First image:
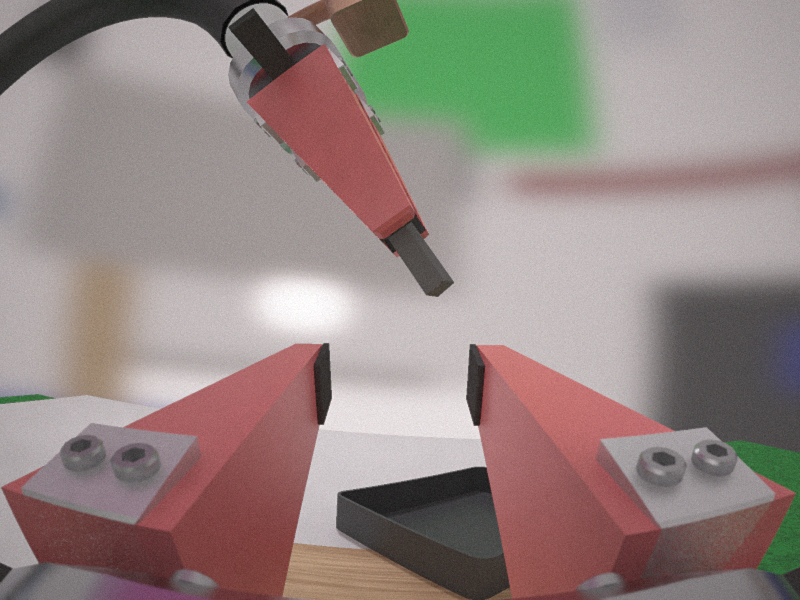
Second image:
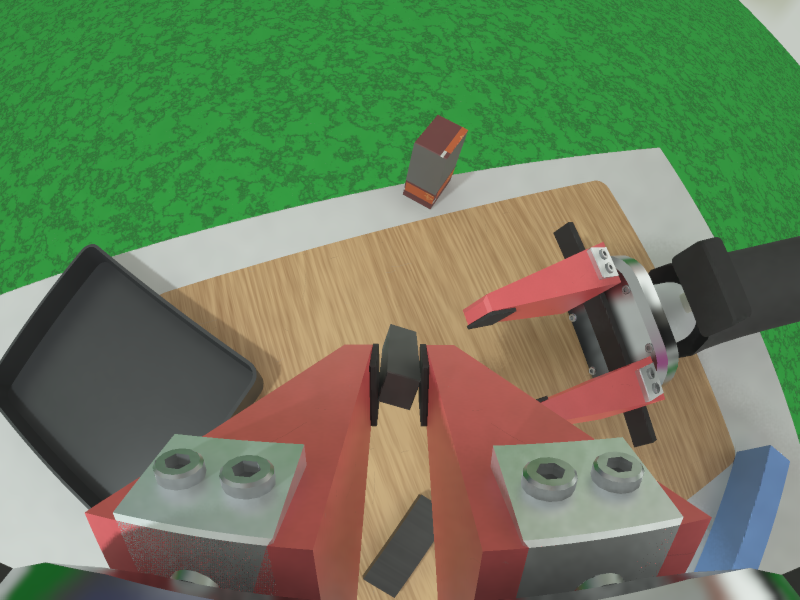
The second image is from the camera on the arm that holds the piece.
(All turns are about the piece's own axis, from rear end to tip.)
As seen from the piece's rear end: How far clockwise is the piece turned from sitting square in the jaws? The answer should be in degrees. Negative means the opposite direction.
18

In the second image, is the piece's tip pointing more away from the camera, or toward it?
Away
